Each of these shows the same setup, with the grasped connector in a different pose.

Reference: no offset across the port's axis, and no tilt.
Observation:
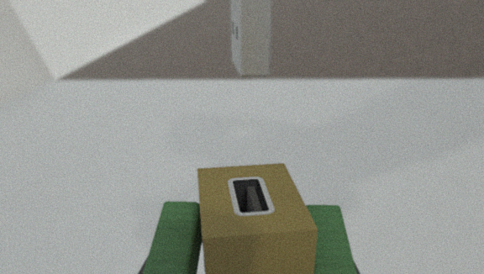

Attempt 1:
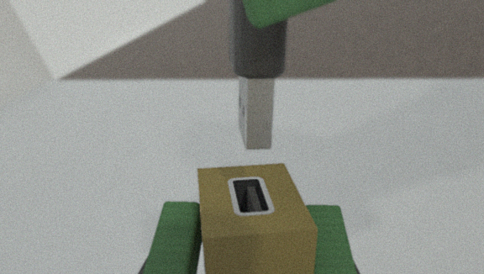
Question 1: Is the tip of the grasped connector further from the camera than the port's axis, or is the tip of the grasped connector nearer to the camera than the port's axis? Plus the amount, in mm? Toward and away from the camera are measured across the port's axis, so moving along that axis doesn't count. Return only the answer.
1.7 mm further
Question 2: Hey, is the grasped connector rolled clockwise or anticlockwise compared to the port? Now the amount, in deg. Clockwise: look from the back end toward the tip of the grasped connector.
1° clockwise
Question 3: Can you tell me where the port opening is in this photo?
x=249, y=194

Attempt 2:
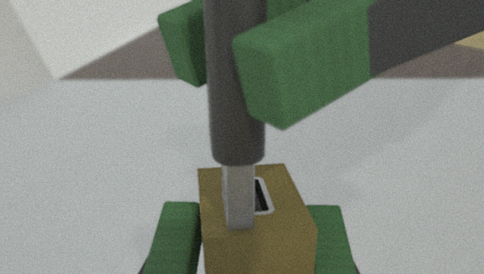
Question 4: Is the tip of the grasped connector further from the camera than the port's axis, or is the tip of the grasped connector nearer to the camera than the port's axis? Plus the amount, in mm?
6.4 mm nearer
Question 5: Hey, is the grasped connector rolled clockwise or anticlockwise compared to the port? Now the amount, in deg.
1° clockwise
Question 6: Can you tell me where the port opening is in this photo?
x=249, y=194

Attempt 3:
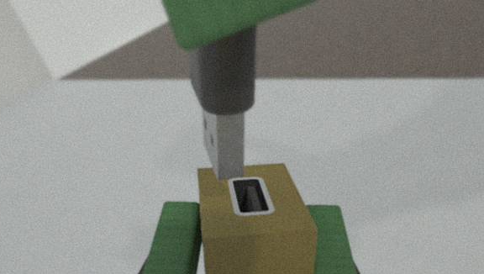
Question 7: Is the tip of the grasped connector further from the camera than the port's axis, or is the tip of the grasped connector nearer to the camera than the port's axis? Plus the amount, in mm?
2.6 mm nearer
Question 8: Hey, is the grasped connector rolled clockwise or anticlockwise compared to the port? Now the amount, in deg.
8° anticlockwise
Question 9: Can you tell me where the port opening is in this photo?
x=249, y=194

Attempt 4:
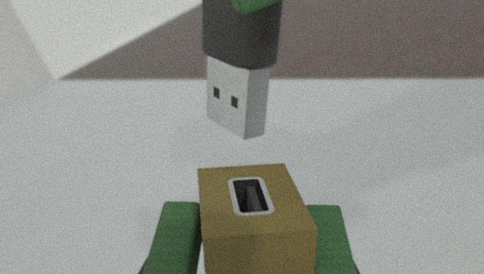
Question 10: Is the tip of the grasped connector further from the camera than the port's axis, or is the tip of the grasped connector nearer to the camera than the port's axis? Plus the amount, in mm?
3.3 mm further
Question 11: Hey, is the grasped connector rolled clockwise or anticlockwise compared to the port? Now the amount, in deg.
30° anticlockwise
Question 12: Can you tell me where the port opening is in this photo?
x=249, y=194

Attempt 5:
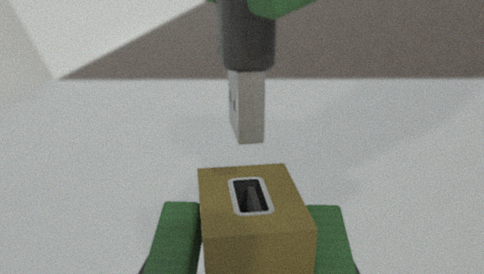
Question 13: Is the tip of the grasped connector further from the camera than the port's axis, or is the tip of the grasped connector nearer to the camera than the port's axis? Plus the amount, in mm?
1.4 mm further
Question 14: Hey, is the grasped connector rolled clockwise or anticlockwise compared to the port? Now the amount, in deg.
1° anticlockwise
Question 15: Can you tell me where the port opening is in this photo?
x=249, y=194

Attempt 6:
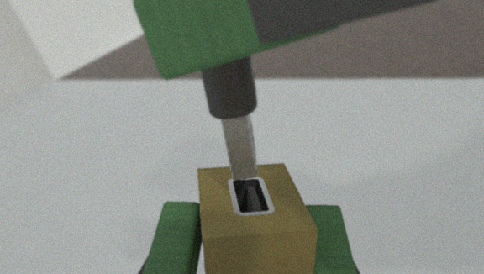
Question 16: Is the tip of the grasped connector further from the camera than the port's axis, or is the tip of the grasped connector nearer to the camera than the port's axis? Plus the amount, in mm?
3.3 mm further
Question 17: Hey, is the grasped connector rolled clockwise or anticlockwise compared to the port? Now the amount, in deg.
7° clockwise
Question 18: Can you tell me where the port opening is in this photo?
x=249, y=194

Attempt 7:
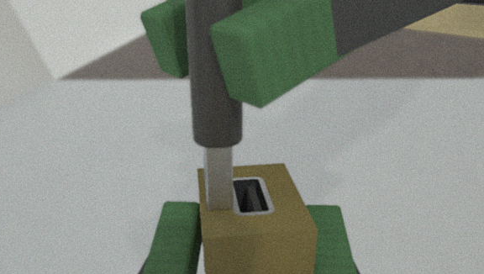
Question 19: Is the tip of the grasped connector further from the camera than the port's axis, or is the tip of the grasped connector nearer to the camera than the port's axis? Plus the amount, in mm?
0.2 mm nearer
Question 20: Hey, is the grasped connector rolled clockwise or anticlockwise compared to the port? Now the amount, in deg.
0°
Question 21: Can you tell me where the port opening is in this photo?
x=249, y=194
